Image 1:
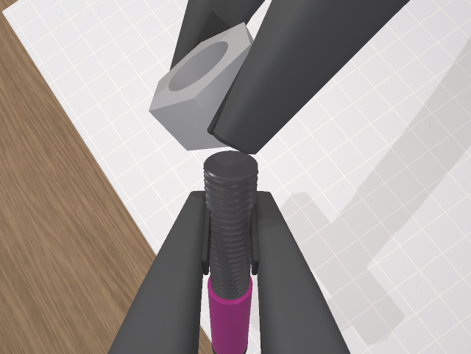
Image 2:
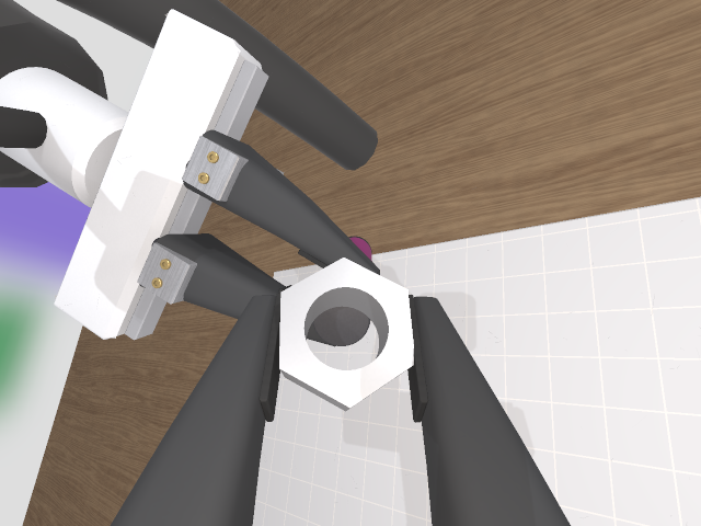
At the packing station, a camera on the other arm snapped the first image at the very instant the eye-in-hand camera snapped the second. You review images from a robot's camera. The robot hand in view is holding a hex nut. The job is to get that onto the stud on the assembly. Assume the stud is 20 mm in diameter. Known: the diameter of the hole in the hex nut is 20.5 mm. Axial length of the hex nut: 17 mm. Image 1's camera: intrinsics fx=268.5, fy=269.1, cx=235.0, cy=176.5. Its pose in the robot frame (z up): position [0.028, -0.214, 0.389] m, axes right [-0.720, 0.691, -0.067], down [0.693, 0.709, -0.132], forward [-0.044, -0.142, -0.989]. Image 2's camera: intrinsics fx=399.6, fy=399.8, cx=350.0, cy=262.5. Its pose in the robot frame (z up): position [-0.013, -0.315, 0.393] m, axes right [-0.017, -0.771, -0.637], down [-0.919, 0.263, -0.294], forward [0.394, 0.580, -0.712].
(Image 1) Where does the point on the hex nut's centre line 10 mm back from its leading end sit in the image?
(211, 85)
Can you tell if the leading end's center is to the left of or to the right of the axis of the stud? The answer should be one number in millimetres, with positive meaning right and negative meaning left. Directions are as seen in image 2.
1.8
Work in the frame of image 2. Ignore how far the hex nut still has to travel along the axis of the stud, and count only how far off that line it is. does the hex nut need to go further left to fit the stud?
yes
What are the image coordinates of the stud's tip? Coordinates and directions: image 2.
(340, 319)
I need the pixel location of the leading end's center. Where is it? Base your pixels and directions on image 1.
(229, 111)
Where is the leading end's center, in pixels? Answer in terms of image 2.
(342, 341)
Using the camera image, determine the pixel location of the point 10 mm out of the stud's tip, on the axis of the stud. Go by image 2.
(338, 329)
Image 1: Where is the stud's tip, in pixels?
(230, 163)
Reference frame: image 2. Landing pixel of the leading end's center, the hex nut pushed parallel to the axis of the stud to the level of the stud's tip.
(346, 320)
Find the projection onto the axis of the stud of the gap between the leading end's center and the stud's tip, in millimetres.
18.4
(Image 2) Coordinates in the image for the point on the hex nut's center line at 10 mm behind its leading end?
(345, 333)
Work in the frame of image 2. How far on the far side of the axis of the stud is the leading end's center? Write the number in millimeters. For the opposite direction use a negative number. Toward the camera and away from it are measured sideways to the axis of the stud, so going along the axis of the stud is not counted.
0.1
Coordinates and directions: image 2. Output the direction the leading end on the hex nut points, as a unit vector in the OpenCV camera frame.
[-0.07, 0.39, 0.92]
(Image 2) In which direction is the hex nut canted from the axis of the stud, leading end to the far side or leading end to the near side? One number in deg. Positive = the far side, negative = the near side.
34
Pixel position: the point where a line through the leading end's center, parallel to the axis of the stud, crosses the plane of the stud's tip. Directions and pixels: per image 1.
(229, 160)
